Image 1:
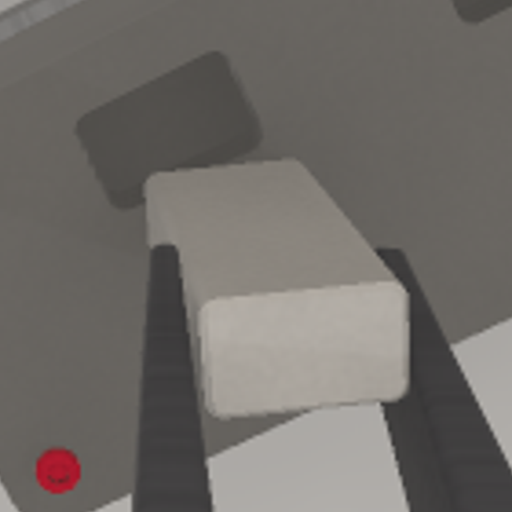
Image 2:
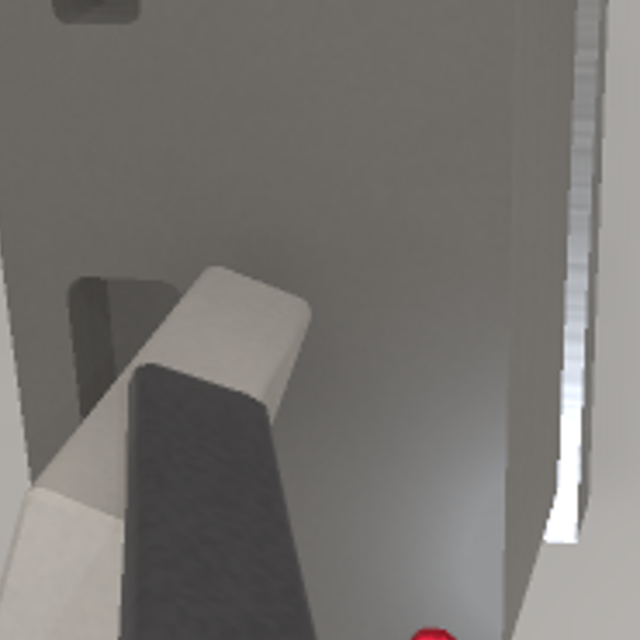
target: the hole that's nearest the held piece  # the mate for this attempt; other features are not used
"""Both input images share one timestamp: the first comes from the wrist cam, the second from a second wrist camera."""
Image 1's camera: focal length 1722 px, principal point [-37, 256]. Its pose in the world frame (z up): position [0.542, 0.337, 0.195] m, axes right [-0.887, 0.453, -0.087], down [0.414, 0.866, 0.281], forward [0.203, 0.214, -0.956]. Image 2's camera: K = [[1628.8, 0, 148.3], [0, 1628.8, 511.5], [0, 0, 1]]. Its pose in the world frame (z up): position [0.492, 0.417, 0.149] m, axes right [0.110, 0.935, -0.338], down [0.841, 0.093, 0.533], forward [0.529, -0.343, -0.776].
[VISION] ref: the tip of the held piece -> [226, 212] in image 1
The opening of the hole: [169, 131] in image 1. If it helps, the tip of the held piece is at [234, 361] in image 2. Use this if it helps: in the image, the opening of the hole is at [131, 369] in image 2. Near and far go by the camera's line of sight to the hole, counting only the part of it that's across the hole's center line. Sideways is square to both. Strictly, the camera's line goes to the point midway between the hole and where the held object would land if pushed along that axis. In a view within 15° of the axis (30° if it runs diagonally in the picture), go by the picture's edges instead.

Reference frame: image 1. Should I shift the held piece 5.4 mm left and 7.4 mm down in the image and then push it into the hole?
No. That move goes the wrong way. Tilt the held piece's rear end 2° up in the image, pivoting on its tip. Turn it 21° counterclockwise, as seen from its rear end. Shift the held piece 5.4 mm left and 7.4 mm up in the image. Then slide it straight in.
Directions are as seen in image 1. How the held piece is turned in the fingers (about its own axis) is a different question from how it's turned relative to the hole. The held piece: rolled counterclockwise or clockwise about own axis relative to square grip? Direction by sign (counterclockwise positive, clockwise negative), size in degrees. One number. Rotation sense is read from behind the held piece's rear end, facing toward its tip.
+7
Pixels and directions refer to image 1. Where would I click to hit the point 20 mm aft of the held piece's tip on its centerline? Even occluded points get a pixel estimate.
[263, 276]
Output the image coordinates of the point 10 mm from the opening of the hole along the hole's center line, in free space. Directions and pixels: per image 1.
[181, 152]
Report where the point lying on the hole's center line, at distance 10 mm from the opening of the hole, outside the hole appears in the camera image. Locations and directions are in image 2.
[84, 421]
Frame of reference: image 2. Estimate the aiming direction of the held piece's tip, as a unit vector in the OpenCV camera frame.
[0.31, -0.47, 0.83]
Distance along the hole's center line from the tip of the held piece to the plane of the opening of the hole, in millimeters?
0.4 mm
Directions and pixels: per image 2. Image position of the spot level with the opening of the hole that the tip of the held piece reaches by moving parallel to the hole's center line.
[236, 359]
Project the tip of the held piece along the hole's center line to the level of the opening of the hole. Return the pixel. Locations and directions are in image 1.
[225, 211]
